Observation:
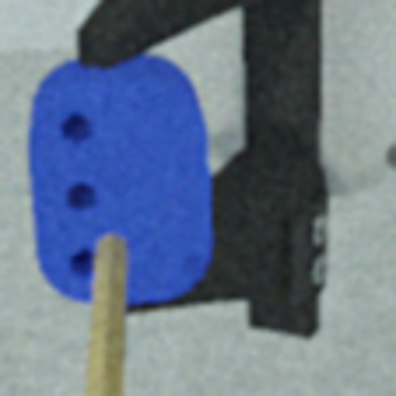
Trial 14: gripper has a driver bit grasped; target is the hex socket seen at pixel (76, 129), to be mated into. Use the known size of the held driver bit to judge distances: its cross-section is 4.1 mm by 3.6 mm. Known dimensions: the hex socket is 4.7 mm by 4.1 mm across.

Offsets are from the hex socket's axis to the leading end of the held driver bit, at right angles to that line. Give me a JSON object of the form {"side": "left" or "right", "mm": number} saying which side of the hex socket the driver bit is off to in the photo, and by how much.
{"side": "right", "mm": 4}
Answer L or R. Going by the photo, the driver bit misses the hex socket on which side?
R
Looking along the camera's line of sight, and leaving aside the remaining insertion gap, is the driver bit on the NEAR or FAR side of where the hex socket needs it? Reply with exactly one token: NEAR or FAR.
FAR
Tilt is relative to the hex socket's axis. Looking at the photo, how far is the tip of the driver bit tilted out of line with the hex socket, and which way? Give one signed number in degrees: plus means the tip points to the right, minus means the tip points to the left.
2.3°
